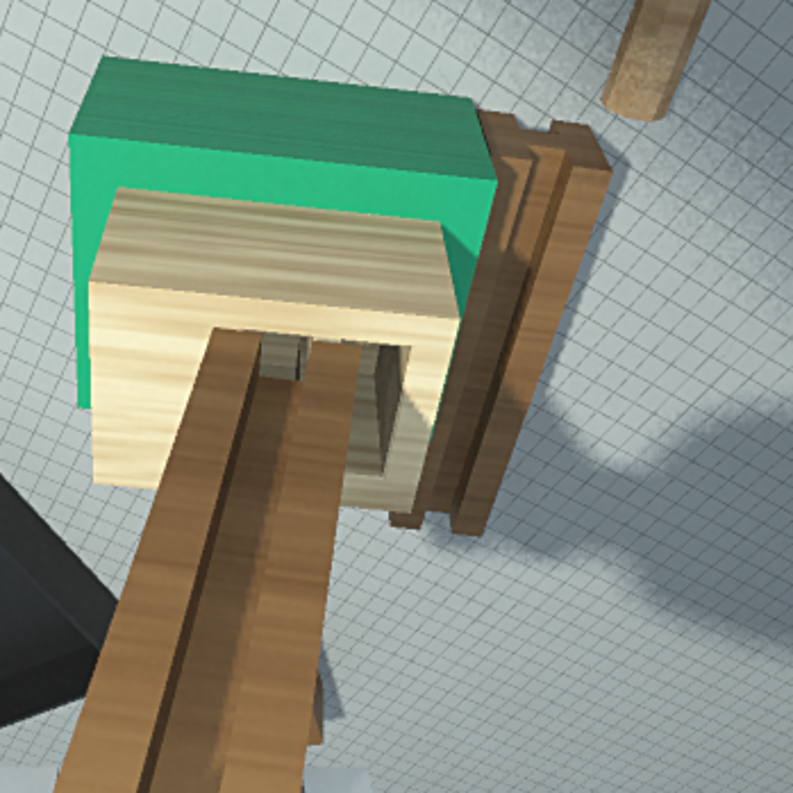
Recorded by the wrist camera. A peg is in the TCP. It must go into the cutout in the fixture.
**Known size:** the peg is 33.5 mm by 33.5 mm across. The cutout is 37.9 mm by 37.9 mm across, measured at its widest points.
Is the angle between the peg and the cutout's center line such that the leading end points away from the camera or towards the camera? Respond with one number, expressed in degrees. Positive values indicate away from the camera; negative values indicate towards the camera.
1
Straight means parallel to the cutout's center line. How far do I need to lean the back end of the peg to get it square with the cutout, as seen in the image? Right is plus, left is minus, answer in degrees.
6°
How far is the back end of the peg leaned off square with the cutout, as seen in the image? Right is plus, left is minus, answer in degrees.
-6°
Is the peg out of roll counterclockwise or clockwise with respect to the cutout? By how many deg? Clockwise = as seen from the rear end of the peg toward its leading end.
counterclockwise, 2°
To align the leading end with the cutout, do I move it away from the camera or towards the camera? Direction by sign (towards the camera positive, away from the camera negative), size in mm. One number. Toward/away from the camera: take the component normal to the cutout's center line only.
-4.3
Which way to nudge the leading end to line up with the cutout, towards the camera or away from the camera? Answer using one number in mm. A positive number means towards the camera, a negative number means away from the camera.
-4.3
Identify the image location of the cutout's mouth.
(317, 409)
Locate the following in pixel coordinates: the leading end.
(281, 399)
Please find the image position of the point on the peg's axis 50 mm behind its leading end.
(249, 539)
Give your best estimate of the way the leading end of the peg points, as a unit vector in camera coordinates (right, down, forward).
[0.13, -0.68, 0.73]
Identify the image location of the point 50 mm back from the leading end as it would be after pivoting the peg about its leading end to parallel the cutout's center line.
(277, 542)
